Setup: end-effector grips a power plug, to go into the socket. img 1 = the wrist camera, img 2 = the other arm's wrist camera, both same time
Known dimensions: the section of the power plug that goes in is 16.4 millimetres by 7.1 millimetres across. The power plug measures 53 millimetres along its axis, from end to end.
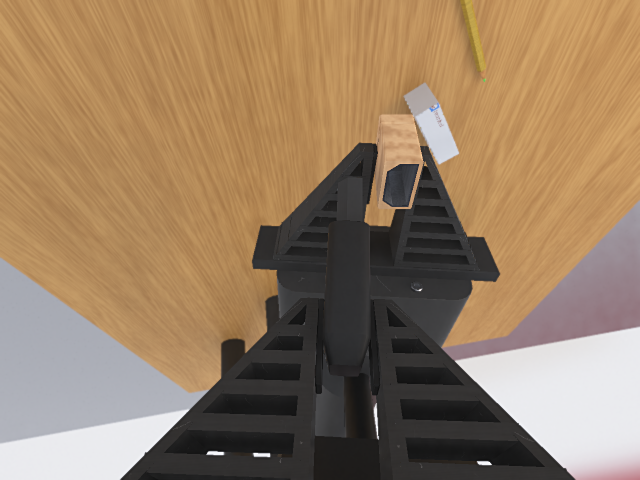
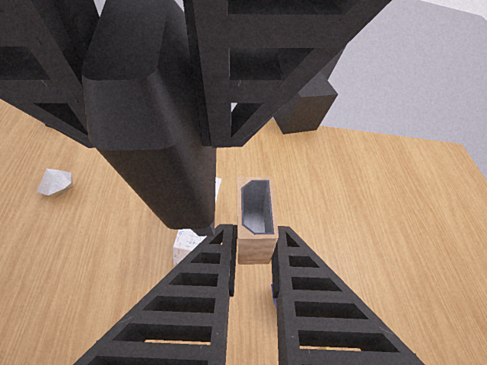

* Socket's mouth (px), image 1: (398, 186)
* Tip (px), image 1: (349, 194)
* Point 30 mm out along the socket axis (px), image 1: (410, 268)
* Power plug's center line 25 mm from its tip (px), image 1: (347, 266)
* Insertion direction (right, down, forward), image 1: [0.03, -0.80, 0.60]
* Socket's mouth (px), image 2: (256, 205)
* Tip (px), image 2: (202, 208)
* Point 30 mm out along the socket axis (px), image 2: (265, 132)
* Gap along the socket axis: 2 mm
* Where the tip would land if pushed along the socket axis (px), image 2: (203, 210)
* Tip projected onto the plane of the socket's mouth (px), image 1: (349, 190)

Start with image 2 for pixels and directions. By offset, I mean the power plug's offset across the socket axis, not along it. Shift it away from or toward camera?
Away

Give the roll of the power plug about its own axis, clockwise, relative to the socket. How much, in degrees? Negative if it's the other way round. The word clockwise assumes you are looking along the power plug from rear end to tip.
0.0

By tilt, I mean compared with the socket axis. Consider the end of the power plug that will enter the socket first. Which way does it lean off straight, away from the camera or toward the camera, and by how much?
Away from the camera, 7.4°

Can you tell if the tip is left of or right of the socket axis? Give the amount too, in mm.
15 mm left

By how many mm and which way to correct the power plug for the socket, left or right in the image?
15 mm right
